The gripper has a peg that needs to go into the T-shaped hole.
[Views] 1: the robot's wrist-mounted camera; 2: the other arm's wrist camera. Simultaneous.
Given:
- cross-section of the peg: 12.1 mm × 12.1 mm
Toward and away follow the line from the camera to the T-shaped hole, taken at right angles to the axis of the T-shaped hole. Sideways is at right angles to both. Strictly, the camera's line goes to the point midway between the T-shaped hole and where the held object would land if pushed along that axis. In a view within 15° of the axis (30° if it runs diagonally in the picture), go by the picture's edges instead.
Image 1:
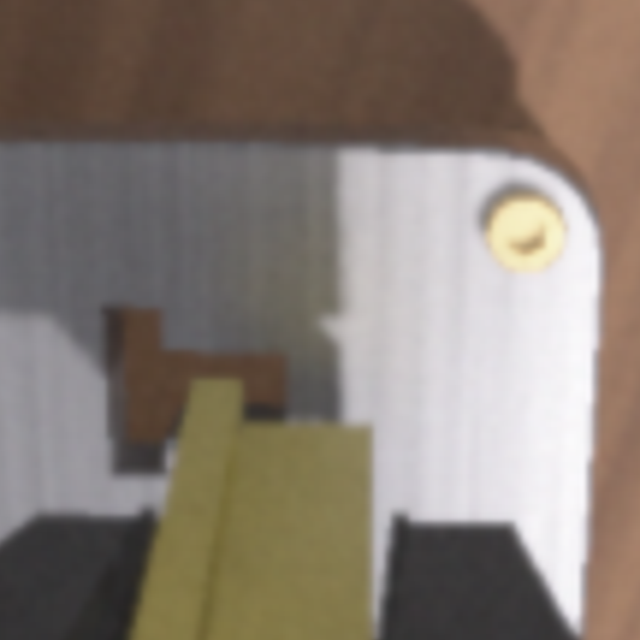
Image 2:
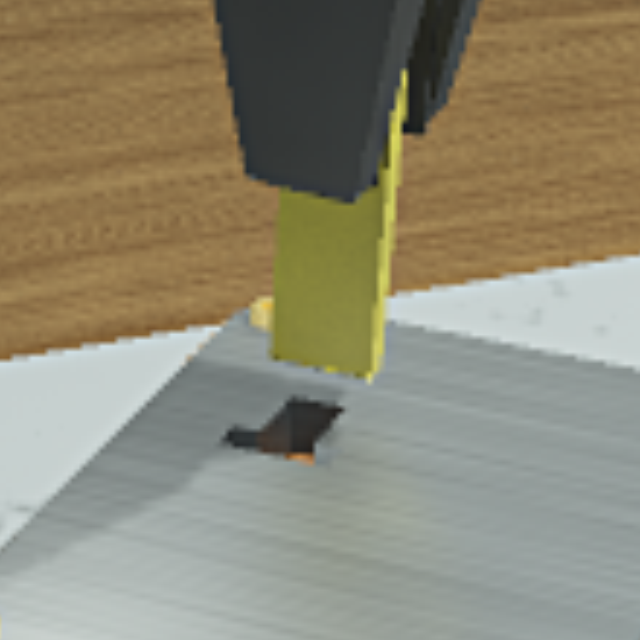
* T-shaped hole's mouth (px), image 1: (195, 394)
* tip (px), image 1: (285, 459)
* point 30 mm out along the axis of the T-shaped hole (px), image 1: (115, 579)
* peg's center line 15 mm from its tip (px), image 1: (274, 559)
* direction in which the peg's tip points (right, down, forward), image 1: [-0.05, -0.46, 0.89]
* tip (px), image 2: (339, 349)
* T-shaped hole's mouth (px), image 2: (295, 428)
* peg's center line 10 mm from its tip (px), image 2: (346, 265)
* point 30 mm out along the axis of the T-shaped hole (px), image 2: (299, 176)
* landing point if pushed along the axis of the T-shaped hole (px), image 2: (338, 403)
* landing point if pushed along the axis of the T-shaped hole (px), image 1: (295, 424)
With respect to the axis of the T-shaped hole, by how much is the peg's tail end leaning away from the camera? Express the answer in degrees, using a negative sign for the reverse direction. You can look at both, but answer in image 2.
3
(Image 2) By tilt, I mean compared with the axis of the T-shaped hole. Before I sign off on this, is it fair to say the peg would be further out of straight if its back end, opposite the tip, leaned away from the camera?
Yes
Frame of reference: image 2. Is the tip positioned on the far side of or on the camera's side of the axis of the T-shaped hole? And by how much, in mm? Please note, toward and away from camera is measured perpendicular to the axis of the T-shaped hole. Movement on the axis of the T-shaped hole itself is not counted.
5.9 mm to the far side
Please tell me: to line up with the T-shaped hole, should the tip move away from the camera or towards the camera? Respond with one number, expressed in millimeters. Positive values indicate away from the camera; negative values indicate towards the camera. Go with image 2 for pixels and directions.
-5.9
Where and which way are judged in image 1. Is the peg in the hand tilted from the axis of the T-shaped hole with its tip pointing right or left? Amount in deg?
4 deg left
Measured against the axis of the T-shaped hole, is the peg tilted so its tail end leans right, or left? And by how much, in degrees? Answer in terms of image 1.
4 deg right
